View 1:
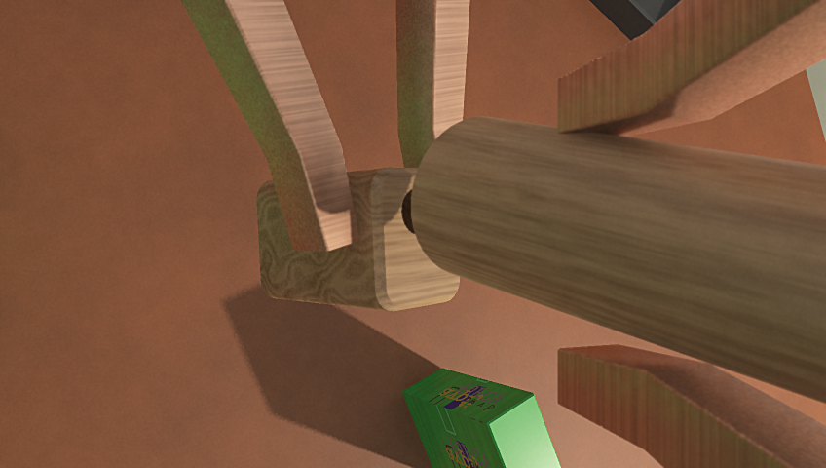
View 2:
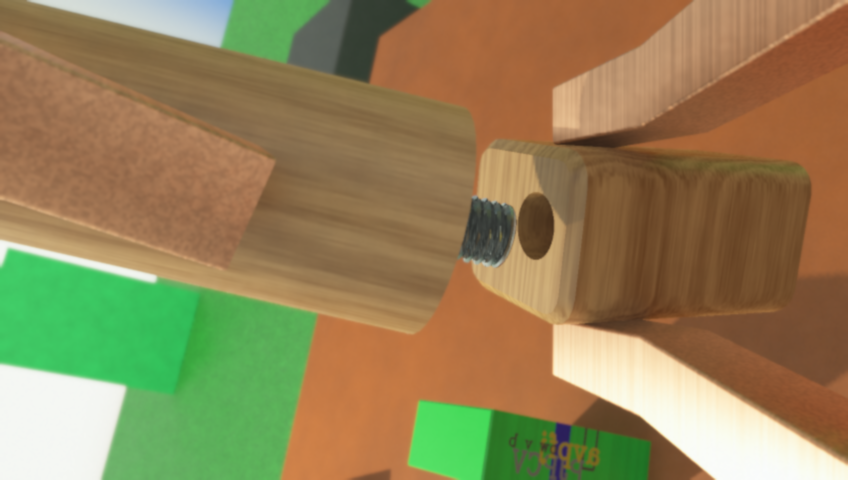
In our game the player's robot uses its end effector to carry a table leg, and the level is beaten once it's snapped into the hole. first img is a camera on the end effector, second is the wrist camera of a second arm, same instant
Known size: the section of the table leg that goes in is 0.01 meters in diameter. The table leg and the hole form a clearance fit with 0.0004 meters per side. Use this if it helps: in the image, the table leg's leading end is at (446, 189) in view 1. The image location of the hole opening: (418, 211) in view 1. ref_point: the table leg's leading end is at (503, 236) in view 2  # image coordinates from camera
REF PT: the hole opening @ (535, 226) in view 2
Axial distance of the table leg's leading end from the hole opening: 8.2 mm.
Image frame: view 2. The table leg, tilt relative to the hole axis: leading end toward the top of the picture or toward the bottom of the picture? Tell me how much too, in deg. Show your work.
Leading end at (503, 236)
30 mm back along its center line: (304, 189)
If it were straight, that would be at (305, 237)
The difference has a component of 48.5 px toward the top of the picture
At about 7.41 px/mm, that's 48.5 / 7.41 = 6.5 mm
Its back end leans asin(6.5 / 30) = 13° that way, so its leading end points toward the bottom of the picture
=> 13 deg down
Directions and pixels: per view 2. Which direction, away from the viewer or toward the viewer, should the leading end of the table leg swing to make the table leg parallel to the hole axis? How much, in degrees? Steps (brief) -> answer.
If it were straight, the table leg would be seen about 60° from end-on
It's seen about 69° from end-on
Its back end leans 69 - 60 = 9° away from the viewer, so its leading end points toward the viewer
=> 9 deg away
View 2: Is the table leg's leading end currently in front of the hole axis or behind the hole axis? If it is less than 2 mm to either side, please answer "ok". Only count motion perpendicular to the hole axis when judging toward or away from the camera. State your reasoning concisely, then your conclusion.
View 2: leading end at (503, 236), hole at (535, 226)
View 1: leading end at (446, 189), hole at (418, 211)
Let g be the gap along the axis, d the offset away from view 2's camera, and s the offset downward in view 2
s ≈ 1.6 mm
In view 2 it looks 4.6 mm out along the axis: 0.84 g + 0.54 d = 4.6
In view 1 it looks -4.5 mm across the axis (down is positive): 0.98 d - 0.19 s = -4.5
Solving: g = 8.2 mm, d = -4.3 mm
=> In front
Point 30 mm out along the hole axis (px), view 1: (524, 207)
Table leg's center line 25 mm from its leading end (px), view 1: (522, 208)
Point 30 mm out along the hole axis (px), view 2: (354, 225)
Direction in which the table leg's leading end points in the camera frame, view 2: [0.94, 0.21, 0.25]
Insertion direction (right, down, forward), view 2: [0.92, -0.01, 0.40]
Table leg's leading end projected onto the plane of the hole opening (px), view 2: (550, 236)
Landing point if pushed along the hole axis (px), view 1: (420, 191)
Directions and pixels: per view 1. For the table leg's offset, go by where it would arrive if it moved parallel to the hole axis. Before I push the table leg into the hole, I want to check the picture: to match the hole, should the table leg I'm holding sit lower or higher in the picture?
lower
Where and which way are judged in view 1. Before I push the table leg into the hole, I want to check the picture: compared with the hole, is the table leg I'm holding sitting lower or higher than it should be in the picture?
higher
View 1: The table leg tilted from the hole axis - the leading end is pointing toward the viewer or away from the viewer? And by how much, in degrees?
11 deg away
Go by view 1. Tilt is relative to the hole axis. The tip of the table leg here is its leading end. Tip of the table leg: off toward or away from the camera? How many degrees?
Away, 11°
